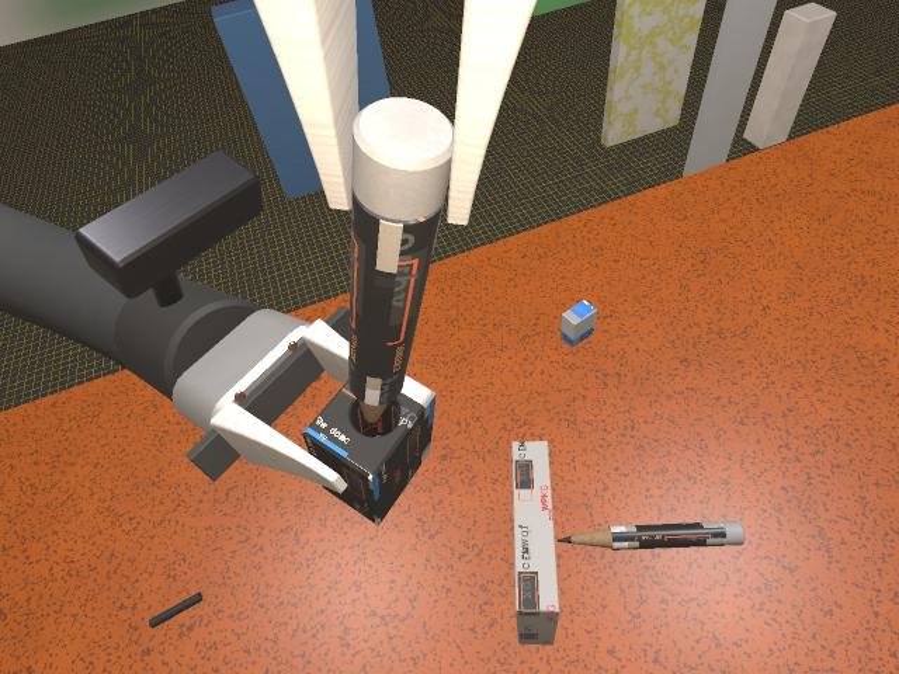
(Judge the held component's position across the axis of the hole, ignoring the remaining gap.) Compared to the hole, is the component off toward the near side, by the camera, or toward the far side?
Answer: Toward the near side, 6 mm.
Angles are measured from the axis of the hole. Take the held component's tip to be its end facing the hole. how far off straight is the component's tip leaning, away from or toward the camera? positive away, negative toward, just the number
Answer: +4°
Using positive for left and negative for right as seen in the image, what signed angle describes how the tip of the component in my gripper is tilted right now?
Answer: 5°
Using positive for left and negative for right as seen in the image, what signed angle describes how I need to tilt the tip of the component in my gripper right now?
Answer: -5°
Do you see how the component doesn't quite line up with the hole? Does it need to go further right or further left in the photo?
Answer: It needs to go further right.
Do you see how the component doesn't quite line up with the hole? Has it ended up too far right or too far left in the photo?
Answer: It's ended up too far left.
